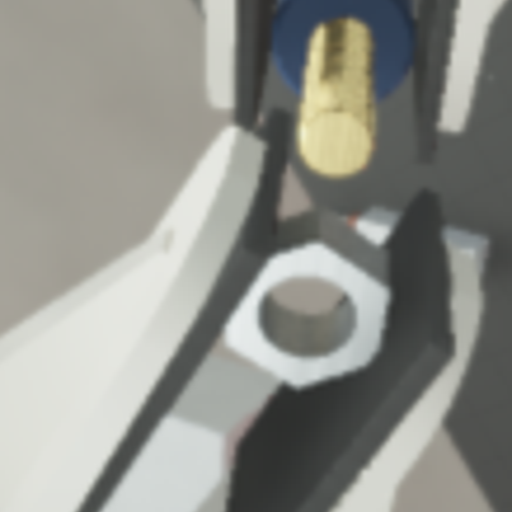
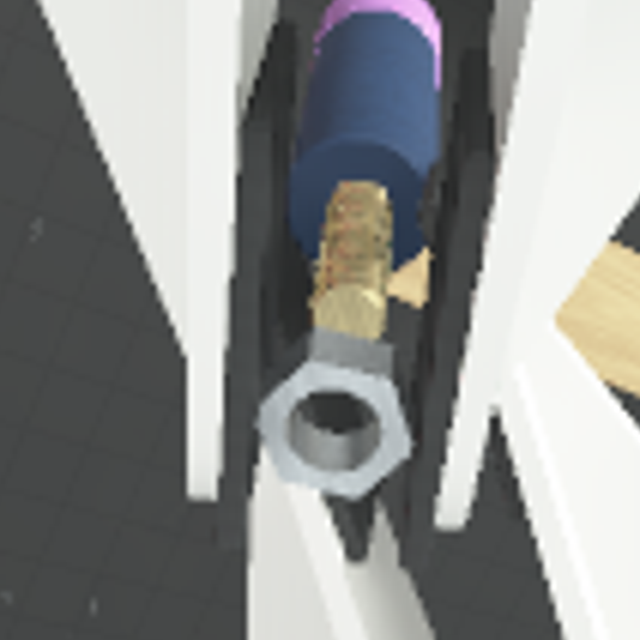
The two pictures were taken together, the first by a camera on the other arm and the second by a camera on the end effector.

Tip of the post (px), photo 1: (336, 144)
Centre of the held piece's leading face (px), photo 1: (310, 274)
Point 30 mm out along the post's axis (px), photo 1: (319, 382)
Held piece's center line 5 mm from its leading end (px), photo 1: (306, 316)
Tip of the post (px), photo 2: (347, 319)
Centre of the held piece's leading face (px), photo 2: (338, 393)
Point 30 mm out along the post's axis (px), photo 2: (321, 539)
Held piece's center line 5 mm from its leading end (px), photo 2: (334, 431)
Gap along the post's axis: 15.8 mm
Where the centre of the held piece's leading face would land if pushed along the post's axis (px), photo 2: (350, 292)
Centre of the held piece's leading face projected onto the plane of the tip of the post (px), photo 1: (321, 166)
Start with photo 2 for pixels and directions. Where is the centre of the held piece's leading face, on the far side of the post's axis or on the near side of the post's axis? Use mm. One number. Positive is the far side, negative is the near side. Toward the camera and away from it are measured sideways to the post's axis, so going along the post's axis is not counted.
-2.4
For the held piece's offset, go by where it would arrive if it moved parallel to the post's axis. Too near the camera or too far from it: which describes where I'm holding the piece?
Too near the camera.
